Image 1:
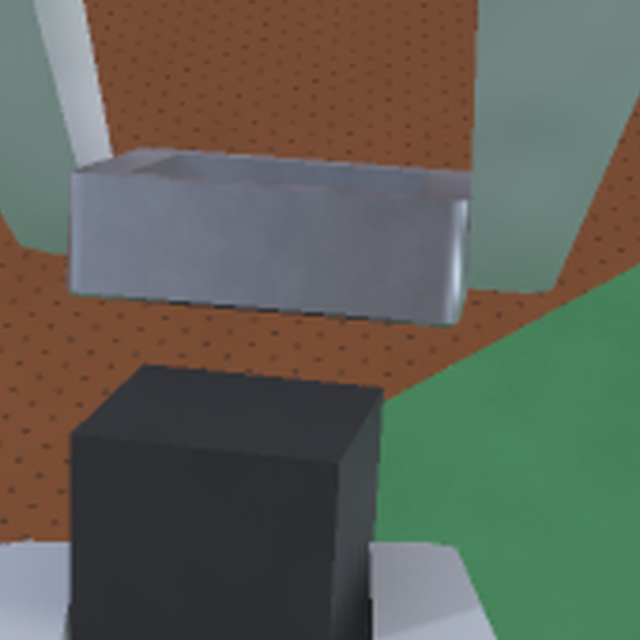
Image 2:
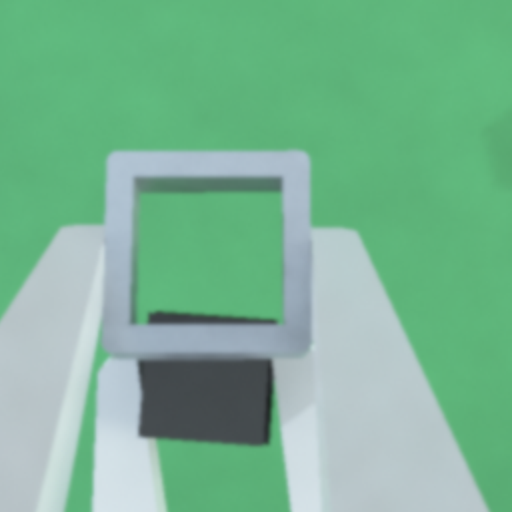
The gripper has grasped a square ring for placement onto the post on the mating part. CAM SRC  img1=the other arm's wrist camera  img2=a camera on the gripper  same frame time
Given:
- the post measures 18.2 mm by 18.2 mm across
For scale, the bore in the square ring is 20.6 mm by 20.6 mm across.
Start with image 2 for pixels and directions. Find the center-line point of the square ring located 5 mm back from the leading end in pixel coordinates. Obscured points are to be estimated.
(208, 254)
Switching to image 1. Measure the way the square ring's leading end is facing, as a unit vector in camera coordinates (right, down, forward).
[-0.06, 0.96, 0.28]
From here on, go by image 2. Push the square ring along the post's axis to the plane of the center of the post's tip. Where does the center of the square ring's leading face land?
(211, 265)
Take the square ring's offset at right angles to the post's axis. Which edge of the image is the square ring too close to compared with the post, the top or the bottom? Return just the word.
top
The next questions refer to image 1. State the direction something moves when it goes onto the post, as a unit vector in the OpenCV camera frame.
[-0.04, 0.93, 0.37]
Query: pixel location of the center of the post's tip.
(234, 409)
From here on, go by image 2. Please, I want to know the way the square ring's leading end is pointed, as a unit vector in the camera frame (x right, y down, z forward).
[0.00, 0.24, 0.97]
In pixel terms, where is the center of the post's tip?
(205, 378)
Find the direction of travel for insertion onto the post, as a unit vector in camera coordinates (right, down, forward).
[0.01, 0.14, 0.99]
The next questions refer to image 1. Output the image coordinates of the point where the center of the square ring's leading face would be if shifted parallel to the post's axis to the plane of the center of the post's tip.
(279, 349)
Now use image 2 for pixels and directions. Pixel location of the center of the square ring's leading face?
(210, 261)
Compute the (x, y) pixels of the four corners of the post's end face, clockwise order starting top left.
(148, 312), (271, 320), (263, 446), (137, 437)
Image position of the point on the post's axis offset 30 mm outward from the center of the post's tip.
(190, 381)
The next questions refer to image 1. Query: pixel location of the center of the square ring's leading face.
(282, 286)
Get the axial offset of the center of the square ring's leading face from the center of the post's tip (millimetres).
5.0
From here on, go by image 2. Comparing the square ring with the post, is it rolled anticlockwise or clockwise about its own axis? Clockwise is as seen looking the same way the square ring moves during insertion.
Anticlockwise
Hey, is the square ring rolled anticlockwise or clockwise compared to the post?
Anticlockwise
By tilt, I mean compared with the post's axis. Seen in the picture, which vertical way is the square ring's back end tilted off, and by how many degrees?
Up, 6°
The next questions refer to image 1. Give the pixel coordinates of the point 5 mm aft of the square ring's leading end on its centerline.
(287, 220)
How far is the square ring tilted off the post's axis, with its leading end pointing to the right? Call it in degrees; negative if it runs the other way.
-1
